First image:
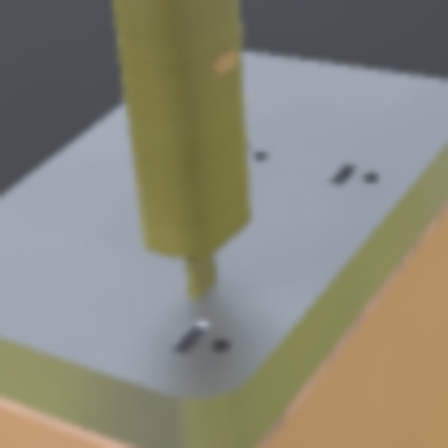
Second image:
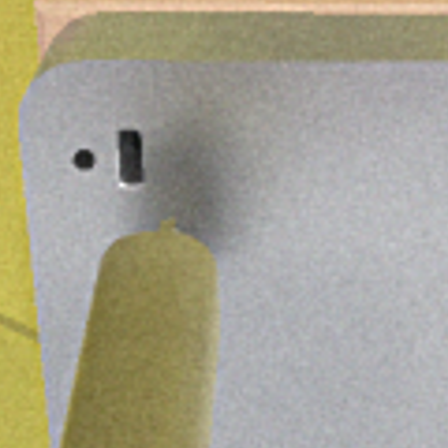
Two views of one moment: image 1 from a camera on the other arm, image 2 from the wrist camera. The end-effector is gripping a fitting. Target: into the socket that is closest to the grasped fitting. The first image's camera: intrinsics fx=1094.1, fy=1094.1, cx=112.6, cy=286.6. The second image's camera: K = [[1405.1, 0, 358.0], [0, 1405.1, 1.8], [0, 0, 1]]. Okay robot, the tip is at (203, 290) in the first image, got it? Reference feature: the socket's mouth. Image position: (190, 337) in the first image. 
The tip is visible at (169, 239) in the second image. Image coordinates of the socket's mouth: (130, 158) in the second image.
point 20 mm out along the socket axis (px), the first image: (173, 189)
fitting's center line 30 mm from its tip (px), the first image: (182, 56)
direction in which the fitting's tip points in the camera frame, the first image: [0.12, 0.85, 0.51]
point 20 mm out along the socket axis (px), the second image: (90, 287)
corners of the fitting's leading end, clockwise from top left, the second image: (160, 218), (175, 218), (178, 260), (163, 260)
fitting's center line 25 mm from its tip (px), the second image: (139, 437)
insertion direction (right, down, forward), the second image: [0.00, -0.39, 0.92]
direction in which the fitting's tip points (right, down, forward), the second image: [-0.03, -0.45, 0.89]
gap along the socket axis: 0 mm
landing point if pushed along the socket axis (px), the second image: (170, 237)
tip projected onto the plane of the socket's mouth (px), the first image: (203, 292)

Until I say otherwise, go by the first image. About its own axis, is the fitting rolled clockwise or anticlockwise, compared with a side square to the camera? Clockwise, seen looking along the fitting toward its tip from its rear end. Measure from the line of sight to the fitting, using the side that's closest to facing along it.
clockwise

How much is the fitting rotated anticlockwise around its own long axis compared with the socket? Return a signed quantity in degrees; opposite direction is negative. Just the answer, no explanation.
0

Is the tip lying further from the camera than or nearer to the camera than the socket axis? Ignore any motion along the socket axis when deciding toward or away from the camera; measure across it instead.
further

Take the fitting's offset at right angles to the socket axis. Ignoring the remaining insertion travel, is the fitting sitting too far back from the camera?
Yes.

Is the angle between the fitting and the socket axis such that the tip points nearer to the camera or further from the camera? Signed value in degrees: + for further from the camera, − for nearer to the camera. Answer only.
-4

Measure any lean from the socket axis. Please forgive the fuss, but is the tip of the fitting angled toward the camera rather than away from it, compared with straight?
Yes

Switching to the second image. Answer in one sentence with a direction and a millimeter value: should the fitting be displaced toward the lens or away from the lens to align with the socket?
It should be displaced 7 mm toward the lens.

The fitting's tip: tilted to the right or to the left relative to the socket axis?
left

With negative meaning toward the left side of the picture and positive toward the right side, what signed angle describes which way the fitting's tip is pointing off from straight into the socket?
-3°
